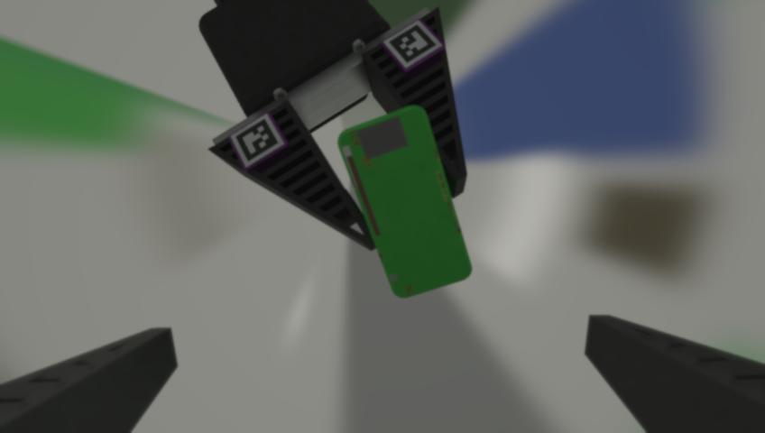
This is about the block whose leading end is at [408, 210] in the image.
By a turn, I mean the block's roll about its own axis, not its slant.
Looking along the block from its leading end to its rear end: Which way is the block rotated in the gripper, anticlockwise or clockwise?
clockwise
